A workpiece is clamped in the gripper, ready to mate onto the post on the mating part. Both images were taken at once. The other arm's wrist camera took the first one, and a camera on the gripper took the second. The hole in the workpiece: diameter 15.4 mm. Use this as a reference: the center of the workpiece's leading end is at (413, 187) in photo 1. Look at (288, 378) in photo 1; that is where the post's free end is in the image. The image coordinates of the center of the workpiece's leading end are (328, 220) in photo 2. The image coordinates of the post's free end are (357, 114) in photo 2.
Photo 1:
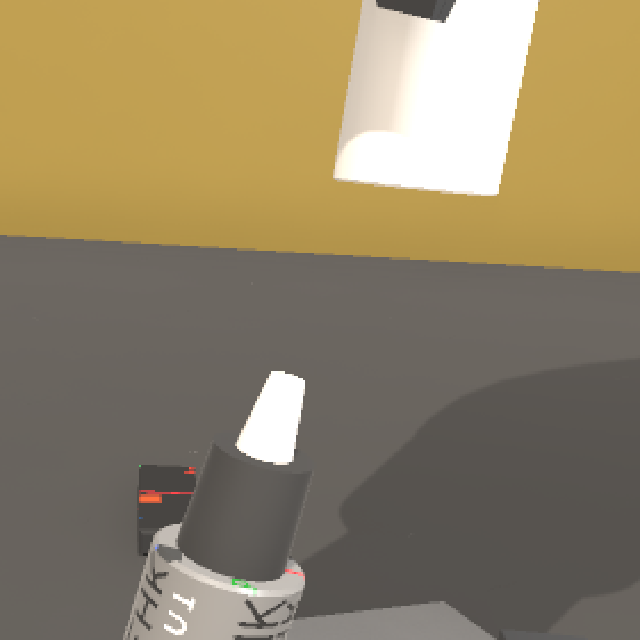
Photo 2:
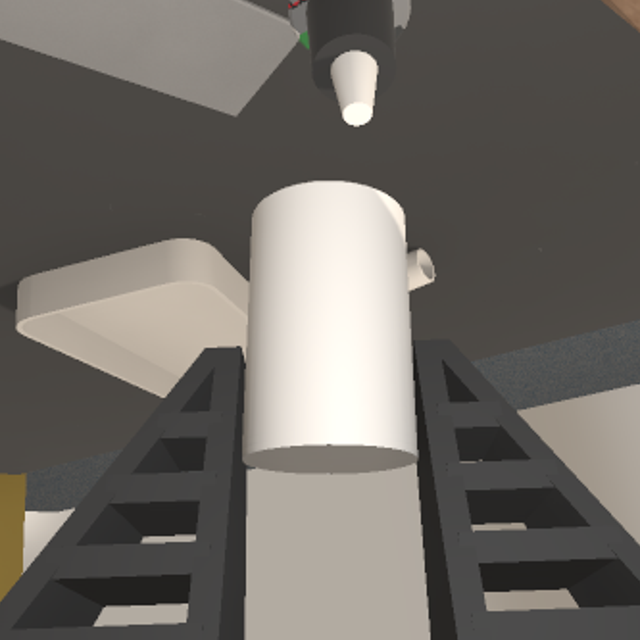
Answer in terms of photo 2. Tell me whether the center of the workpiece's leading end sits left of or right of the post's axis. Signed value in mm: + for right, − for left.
-4.7
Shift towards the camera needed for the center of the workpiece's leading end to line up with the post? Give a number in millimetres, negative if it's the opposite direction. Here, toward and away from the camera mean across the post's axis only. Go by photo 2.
-5.6
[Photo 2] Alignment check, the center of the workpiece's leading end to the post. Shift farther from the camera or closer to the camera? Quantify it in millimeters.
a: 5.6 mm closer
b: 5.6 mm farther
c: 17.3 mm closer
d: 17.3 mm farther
b
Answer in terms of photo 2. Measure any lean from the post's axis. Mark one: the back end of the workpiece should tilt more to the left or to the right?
right
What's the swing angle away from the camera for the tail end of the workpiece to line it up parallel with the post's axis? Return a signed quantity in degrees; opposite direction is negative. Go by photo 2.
-10
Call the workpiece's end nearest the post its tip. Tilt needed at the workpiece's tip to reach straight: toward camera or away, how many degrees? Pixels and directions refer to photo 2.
Away, 10°
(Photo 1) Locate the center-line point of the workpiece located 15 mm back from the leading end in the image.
(440, 46)
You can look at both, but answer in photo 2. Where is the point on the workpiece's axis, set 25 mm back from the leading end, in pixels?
(329, 426)
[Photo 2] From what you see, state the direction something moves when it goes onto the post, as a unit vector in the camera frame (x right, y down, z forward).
[-0.03, -0.84, 0.54]
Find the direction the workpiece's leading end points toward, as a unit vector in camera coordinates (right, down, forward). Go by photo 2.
[-0.01, -0.92, 0.38]
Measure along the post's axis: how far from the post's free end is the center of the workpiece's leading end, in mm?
24.4 mm
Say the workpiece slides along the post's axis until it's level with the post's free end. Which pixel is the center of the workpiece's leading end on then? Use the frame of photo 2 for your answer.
(323, 85)
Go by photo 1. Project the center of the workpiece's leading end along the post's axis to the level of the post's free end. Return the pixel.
(343, 388)
